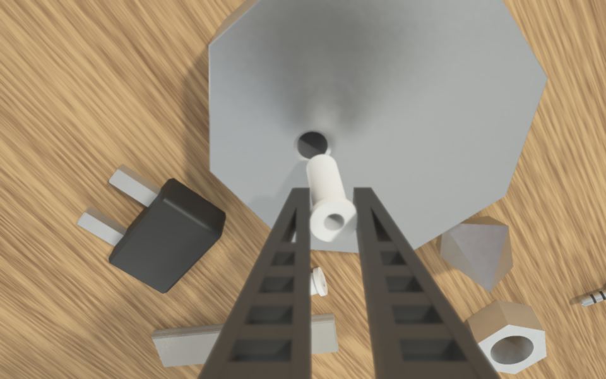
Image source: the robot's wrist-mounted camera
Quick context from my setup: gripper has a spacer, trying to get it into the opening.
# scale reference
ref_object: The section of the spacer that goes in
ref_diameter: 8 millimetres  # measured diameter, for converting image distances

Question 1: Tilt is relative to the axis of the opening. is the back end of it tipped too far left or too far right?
right
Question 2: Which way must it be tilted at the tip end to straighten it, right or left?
right
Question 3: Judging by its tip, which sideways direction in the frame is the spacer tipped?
Left
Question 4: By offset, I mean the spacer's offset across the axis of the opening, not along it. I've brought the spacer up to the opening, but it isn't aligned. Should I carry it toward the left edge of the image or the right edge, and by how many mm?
The left edge, 2 mm
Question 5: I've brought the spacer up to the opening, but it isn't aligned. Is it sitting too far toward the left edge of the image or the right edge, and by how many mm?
The right edge, 2 mm
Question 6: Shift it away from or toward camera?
Toward
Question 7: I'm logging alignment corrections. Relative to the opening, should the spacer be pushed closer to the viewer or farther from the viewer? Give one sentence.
It should be pushed closer to the viewer.
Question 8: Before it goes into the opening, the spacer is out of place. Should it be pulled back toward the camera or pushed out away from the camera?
Pulled back
